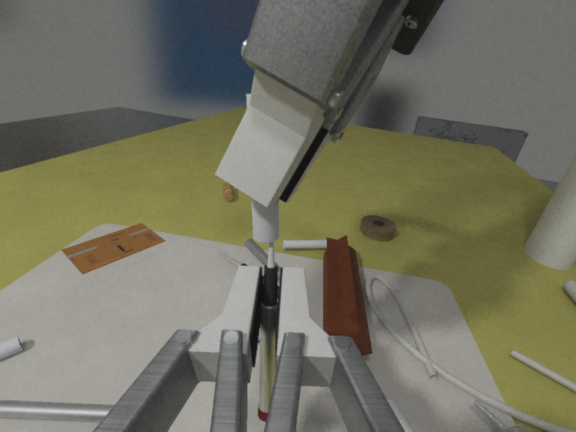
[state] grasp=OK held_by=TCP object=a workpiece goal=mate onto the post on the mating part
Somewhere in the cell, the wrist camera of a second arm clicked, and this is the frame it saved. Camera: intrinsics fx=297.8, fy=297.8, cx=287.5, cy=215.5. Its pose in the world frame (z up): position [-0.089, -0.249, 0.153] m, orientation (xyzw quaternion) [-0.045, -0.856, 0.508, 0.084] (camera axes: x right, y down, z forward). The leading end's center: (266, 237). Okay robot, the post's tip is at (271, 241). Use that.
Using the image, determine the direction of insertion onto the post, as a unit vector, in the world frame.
[0.00, 0.38, -0.92]
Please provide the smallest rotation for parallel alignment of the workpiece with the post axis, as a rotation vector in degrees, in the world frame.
[17, -4, -2]
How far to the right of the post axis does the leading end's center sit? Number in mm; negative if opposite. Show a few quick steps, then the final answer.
Leading end at (266, 237), post at (271, 241)
Gap along the axis ≈ 1.6 mm
Pushed straight on, it lands at (266, 241)
Its miss has a component of 5.4 px to the left
Scale that way ≈ 2.51 px/mm
Offset = 5.4 / 2.51 = 2.2 mm
So: -2.2
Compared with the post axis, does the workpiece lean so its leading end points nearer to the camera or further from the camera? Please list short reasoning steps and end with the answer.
If it were straight, the workpiece would be seen about 80° from end-on
It's seen about 63° from end-on
Its back end leans 80 - 63 = 17° nearer to the camera, so its leading end points further from the camera
So: further
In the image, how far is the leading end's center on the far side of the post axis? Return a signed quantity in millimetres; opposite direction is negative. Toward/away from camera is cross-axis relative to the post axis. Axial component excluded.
1.1
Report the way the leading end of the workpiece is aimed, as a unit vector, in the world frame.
[-0.08, 0.10, -0.99]
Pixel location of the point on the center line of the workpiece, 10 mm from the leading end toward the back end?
(265, 214)
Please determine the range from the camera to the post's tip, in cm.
11.9 cm
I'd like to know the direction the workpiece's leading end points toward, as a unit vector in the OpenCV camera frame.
[0.00, 0.92, 0.40]
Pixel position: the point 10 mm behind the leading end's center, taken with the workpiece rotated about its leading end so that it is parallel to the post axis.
(266, 212)
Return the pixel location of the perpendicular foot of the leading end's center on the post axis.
(271, 237)
